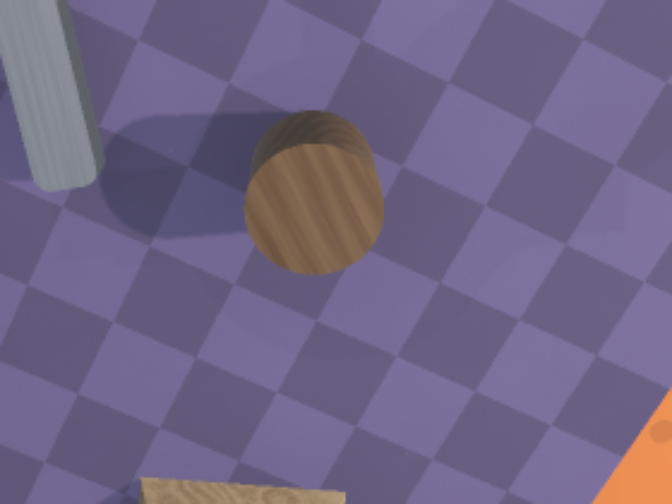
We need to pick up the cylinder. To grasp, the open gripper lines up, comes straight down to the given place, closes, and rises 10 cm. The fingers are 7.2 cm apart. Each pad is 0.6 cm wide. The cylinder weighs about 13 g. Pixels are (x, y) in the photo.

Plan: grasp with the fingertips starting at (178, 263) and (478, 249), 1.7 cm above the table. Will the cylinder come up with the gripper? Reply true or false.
false
